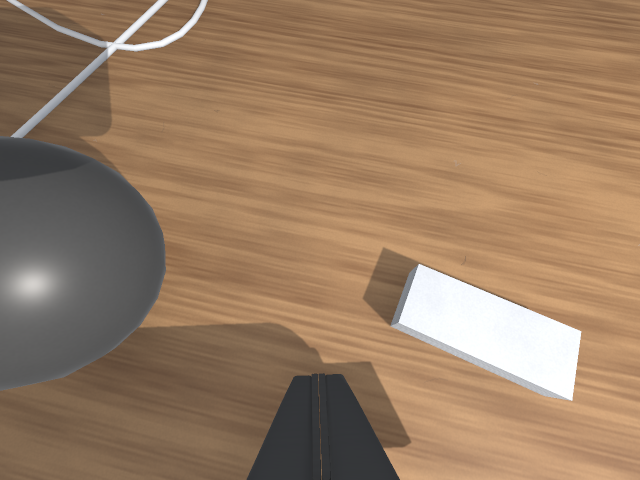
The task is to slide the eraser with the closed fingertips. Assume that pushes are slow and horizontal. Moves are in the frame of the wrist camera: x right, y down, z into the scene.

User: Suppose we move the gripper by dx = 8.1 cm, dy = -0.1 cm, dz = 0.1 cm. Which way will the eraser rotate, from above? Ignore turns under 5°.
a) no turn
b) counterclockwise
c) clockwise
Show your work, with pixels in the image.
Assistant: The push goes from (318, 383) to (548, 377).
In the image, it goes mostly right.
The center of mass is at (480, 328).
The push's line passes below the center of mass.
Pushing right, below the center of mass, turns it counterclockwise.
Answer: b
